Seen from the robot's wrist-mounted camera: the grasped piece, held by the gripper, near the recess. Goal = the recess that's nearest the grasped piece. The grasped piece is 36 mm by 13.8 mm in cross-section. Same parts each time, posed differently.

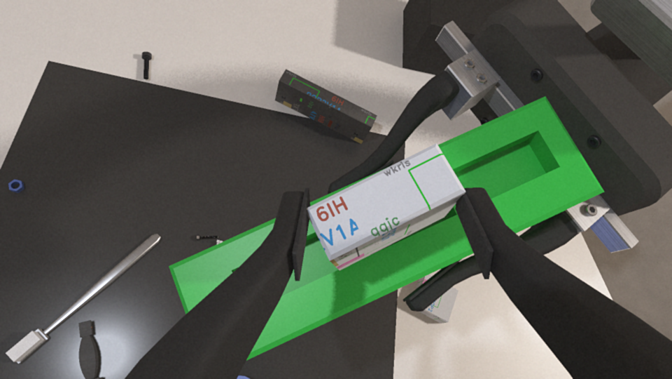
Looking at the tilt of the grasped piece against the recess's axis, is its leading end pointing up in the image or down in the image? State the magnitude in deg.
down, 1.5°
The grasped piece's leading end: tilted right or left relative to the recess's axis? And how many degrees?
right, 2.9°
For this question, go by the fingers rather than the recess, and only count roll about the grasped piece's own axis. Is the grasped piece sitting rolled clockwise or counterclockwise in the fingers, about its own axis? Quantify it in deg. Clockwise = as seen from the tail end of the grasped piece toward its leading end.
counterclockwise, 25.8°
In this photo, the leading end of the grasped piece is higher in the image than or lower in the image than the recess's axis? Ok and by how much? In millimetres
lower, 3.6 mm
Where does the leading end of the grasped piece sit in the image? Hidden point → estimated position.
(381, 224)
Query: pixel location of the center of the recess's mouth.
(398, 217)

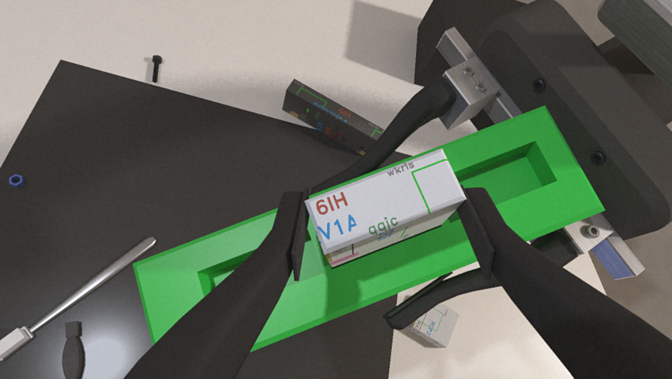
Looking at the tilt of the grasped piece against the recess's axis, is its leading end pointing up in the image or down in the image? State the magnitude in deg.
0.0°
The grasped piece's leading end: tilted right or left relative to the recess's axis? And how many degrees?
left, 0.1°
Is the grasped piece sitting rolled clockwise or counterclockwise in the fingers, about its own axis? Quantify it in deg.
counterclockwise, 20.5°
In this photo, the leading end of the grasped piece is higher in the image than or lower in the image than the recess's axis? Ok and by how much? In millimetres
higher, 0.1 mm
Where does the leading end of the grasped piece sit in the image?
(378, 225)
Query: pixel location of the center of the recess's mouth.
(378, 226)

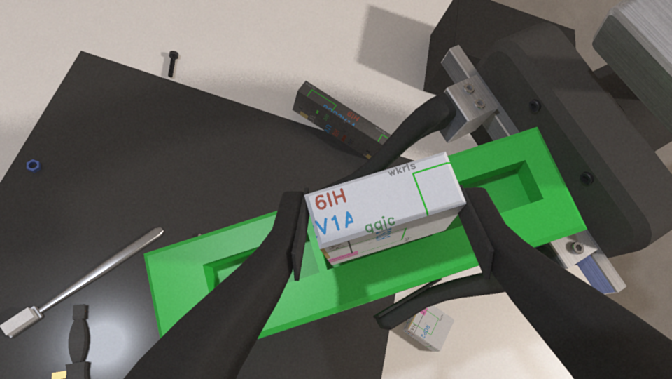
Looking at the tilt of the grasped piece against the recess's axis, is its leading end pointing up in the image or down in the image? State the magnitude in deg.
down, 1.1°
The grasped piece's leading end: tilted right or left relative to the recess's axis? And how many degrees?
right, 1.8°
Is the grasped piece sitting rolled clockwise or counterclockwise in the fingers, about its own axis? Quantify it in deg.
counterclockwise, 16.2°
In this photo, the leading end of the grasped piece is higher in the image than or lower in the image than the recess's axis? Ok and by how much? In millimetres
lower, 0.3 mm
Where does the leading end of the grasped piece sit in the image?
(381, 227)
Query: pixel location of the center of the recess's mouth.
(373, 231)
